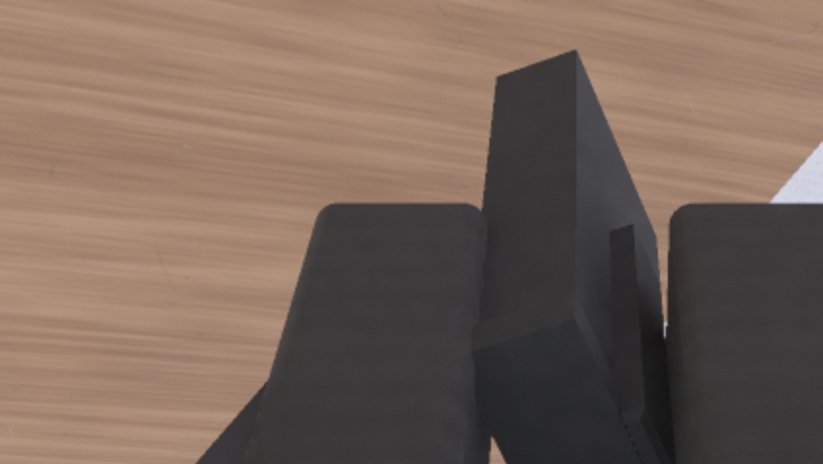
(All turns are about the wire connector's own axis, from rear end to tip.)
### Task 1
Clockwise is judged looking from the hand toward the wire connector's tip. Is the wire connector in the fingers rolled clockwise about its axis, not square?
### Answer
no
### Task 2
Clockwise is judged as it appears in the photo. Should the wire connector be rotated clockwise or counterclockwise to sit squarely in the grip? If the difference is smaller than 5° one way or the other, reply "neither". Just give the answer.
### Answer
clockwise
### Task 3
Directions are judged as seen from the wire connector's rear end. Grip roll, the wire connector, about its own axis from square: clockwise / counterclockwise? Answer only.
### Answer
counterclockwise
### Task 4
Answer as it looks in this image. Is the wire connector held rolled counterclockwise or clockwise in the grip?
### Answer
counterclockwise
